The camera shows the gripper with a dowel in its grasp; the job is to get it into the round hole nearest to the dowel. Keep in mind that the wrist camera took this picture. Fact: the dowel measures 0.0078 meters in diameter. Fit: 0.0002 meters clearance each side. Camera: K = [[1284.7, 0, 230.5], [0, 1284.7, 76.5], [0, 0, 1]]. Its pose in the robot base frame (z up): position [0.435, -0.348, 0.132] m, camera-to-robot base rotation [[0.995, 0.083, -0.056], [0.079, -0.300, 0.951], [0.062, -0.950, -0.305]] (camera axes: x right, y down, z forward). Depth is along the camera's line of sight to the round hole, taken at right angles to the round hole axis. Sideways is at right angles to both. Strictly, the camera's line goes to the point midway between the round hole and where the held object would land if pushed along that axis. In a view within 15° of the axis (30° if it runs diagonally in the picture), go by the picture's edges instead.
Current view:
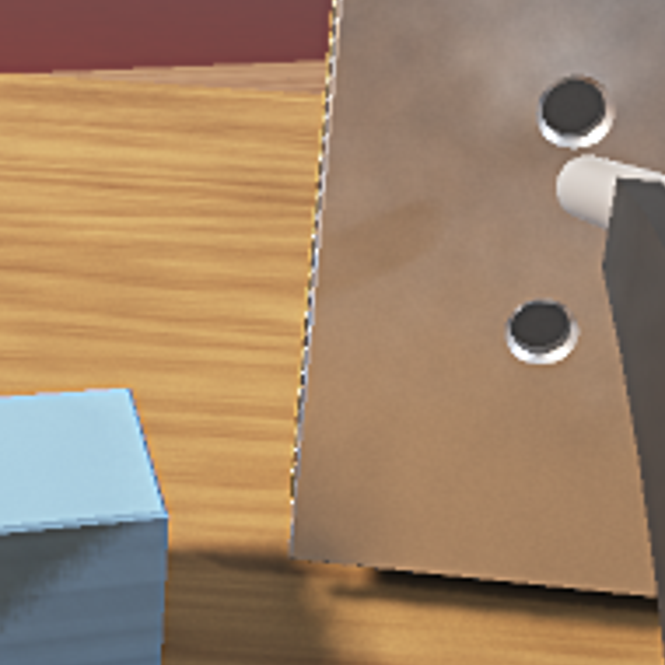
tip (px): (587, 187)
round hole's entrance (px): (575, 112)
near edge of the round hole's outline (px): (561, 85)
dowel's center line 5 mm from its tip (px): (602, 192)
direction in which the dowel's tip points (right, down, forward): [-0.08, -0.03, 1.00]
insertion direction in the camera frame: [0.08, -0.30, 0.95]
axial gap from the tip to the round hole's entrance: 11.4 mm
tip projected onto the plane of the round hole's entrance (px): (571, 154)
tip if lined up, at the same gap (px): (592, 142)
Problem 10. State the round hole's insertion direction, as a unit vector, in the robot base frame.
[0.00, 1.00, 0.00]
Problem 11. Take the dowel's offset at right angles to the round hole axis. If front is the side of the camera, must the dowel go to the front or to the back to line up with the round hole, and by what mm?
To the front, 5.0 mm.
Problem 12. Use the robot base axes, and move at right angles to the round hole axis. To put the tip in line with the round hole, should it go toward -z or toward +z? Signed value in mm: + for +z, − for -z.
5.8
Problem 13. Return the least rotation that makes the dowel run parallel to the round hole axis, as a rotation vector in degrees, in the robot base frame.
[16, 0, -8]
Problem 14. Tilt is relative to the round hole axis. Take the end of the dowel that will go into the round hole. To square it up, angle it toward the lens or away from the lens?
Toward the lens
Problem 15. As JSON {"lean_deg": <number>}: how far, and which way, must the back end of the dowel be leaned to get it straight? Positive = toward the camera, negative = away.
{"lean_deg": -10}
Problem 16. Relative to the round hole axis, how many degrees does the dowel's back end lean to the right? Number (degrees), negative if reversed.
15
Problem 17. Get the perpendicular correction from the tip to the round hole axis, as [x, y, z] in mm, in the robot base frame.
[-0.3, 0.0, 5.8]
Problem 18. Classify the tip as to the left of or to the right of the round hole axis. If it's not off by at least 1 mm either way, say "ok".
left
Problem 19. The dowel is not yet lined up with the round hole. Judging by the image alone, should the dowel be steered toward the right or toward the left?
Toward the right
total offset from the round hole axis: 5.8 mm
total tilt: 18°
